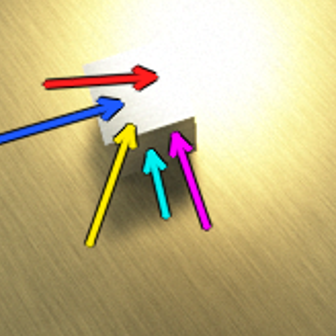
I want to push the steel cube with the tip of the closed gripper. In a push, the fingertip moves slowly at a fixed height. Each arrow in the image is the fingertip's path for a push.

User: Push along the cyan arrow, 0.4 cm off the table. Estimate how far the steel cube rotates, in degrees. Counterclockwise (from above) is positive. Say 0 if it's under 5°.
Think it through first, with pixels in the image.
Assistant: The push goes from [166, 215] to [150, 152].
In the image, it goes mostly up.
The center of mass is at [141, 109]. Projected to the push's height, it's at [143, 122].
The push's line passes through the center of mass.
Pushing up, through the center of mass, slides it with almost no turn.
Answer: 0
